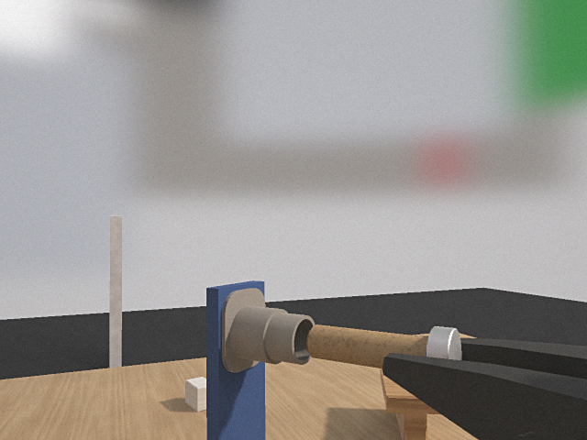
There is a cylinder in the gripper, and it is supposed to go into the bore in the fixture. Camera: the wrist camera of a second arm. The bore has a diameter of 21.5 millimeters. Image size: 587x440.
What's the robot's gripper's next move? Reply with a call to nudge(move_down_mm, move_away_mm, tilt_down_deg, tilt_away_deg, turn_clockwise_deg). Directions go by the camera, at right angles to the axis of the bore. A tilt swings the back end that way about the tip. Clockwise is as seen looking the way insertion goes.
nudge(0.1, -0.9, 0, 0, 0)
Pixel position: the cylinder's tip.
x=313, y=340
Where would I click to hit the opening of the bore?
x=304, y=339
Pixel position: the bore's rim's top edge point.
x=307, y=319
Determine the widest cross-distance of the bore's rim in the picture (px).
42
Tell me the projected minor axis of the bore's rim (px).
20
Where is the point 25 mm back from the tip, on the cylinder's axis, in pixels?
x=357, y=346
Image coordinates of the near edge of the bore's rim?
x=294, y=338
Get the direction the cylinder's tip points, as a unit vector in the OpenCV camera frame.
[-0.85, 0.02, 0.53]
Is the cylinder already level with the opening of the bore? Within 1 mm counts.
No
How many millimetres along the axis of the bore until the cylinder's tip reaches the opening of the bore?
4.5 mm
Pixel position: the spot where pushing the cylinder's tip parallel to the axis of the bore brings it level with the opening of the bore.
x=305, y=339
